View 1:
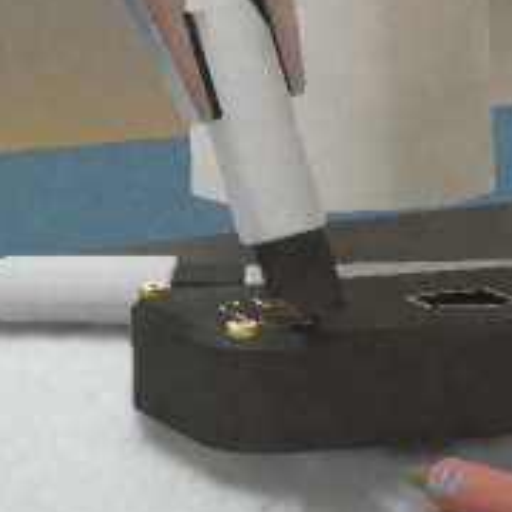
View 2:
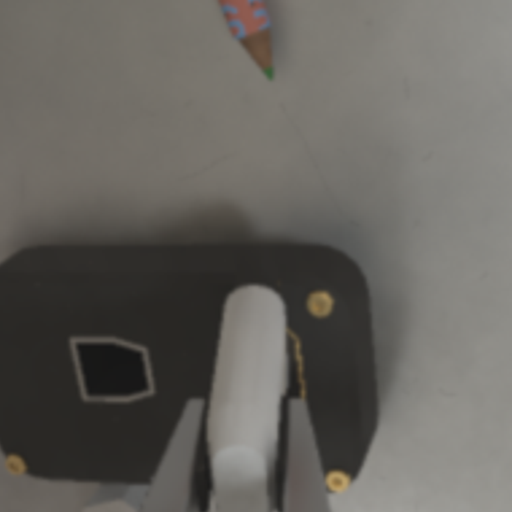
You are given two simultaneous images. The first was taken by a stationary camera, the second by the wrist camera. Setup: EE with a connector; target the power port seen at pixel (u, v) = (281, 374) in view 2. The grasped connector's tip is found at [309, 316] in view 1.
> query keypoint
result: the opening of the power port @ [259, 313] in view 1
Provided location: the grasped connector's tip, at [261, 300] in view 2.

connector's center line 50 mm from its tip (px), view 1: [218, 16]
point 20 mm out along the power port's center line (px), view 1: [256, 192]
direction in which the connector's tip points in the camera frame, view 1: [0.27, 0.94, -0.20]
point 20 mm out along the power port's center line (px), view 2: [252, 422]
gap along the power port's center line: 2.3 mm
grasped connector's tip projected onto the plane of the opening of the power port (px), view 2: [264, 295]
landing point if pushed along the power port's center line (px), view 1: [309, 330]
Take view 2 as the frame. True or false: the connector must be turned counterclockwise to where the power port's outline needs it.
True
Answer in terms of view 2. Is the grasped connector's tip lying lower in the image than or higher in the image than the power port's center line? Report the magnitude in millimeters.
higher, 16.8 mm
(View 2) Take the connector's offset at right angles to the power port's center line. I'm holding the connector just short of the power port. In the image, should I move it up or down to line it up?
down
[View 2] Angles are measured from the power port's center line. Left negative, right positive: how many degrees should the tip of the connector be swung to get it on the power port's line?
13°
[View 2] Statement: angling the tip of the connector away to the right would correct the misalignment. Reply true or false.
true
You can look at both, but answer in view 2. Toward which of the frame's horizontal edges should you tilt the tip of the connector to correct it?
Toward the bottom edge
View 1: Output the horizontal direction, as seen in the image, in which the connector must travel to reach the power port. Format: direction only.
left
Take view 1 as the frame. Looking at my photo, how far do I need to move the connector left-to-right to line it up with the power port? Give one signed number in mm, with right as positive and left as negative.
-8.0 mm
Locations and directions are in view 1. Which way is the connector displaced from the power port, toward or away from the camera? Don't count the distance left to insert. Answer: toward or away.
toward
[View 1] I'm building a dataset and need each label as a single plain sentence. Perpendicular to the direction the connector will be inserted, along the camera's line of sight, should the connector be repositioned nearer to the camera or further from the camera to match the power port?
It should be repositioned further from the camera.
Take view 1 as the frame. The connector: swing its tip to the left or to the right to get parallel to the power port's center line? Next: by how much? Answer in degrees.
left, 16°
